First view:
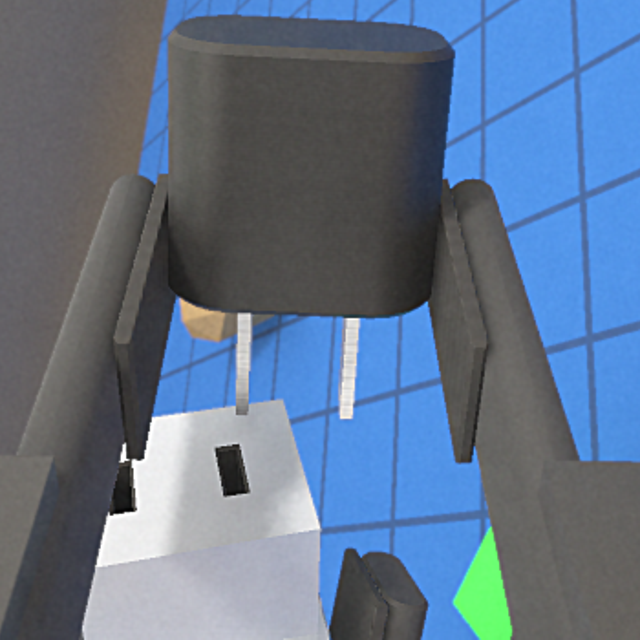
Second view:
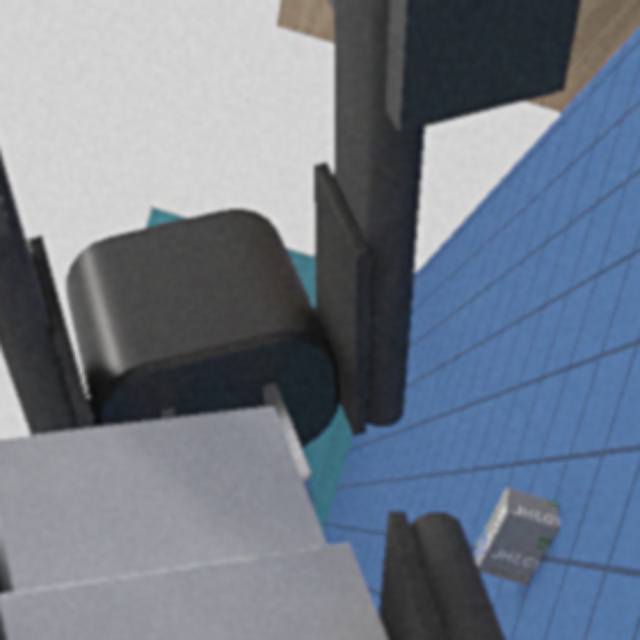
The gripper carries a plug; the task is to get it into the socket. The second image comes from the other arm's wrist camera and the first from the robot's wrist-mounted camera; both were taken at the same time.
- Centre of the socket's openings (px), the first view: [177, 478]
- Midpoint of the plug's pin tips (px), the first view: [294, 405]
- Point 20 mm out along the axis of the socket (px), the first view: [166, 341]
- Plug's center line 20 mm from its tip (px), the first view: [301, 258]
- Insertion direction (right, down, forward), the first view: [-0.02, 0.86, 0.51]
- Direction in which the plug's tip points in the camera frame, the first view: [-0.05, 0.94, 0.34]
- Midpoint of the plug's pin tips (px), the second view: [252, 509]
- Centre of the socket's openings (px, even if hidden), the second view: [125, 489]
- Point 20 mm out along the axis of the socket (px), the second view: [86, 350]
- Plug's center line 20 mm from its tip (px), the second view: [215, 399]
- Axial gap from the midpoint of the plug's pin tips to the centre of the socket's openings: 0.9 mm
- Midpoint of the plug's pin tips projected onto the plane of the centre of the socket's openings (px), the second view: [254, 515]
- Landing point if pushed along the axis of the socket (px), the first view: [294, 410]

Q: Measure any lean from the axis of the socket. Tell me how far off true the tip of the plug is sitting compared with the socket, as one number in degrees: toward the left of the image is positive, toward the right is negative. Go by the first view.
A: 3°

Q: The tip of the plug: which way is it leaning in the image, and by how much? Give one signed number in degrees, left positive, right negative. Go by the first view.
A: 3°

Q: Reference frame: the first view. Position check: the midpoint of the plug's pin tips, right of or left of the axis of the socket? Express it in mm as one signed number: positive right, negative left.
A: 14.2

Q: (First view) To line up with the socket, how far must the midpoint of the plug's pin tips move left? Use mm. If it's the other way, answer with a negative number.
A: 14.2

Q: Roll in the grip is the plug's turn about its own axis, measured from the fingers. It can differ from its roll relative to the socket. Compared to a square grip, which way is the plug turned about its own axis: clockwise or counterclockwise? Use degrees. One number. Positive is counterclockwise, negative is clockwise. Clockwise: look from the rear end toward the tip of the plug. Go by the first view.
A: 0

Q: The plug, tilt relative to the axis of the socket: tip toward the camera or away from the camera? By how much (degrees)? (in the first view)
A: Toward, 10°

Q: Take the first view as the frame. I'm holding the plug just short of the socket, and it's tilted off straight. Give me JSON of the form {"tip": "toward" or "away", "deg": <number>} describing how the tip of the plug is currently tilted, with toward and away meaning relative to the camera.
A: {"tip": "toward", "deg": 10}

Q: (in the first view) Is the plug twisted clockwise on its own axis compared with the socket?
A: Yes

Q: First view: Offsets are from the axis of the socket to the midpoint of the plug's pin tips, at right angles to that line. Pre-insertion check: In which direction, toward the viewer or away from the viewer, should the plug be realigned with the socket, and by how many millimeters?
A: Toward the viewer, 10.1 mm

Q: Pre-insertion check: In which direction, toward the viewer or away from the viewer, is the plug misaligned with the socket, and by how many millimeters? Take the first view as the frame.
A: Away from the viewer, 10.1 mm

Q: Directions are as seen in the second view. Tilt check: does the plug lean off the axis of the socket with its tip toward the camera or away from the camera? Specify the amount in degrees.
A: Toward, 11°

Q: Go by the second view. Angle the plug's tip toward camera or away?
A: away
